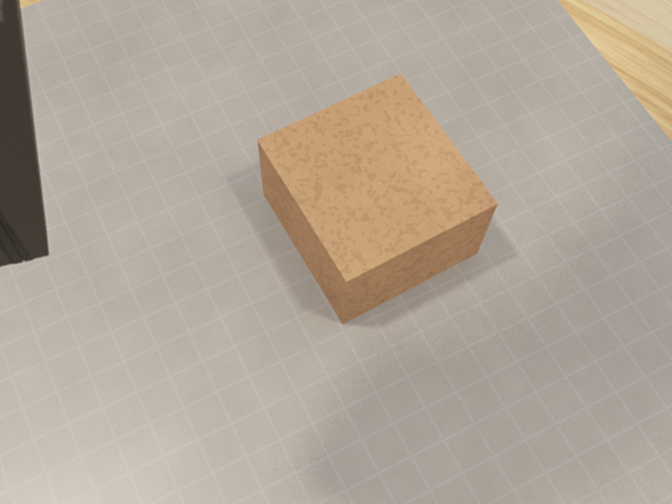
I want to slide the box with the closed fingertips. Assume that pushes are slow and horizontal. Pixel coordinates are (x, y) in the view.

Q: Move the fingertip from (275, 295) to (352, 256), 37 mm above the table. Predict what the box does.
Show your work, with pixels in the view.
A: In the view, it goes mostly right.
The center of mass is at (371, 198). Projected to the push's height, it's at (373, 186).
The push's line passes below the center of mass.
Pushing right, below the center of mass, turns it counterclockwise.
Answer: It slides, and turns counterclockwise by about 15° (seen from above).
